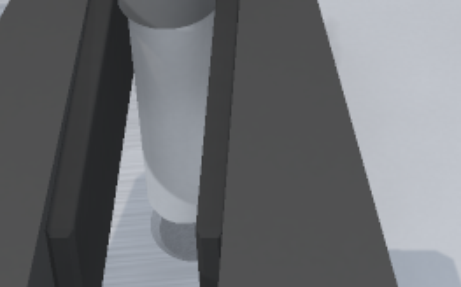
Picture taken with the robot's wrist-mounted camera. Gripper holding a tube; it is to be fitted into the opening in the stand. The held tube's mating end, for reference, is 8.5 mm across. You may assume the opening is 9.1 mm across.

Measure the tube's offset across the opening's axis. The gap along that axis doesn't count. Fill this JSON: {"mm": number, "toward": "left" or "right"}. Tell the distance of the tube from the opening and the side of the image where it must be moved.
{"mm": 1.3, "toward": "right"}
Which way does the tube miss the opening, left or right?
left
